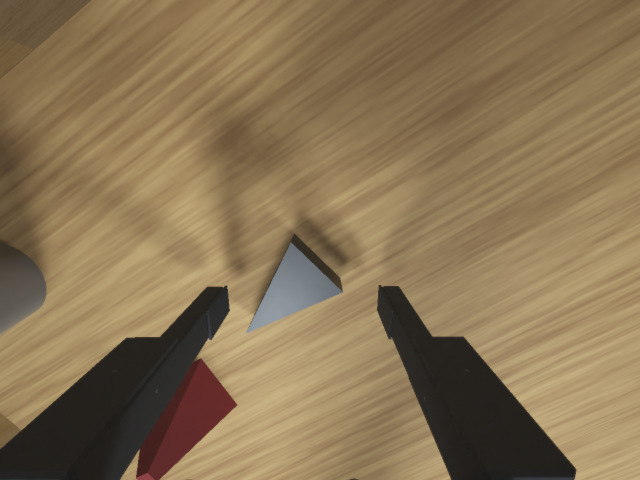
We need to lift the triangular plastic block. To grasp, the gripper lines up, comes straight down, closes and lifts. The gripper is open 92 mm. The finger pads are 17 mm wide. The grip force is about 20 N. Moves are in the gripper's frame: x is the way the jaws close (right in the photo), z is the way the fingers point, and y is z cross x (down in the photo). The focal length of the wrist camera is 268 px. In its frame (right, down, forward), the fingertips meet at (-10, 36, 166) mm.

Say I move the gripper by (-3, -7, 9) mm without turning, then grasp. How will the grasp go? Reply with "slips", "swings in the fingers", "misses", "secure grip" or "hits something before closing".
secure grip

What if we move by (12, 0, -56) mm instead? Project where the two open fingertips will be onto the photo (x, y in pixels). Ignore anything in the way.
(214, 360) and (434, 360)
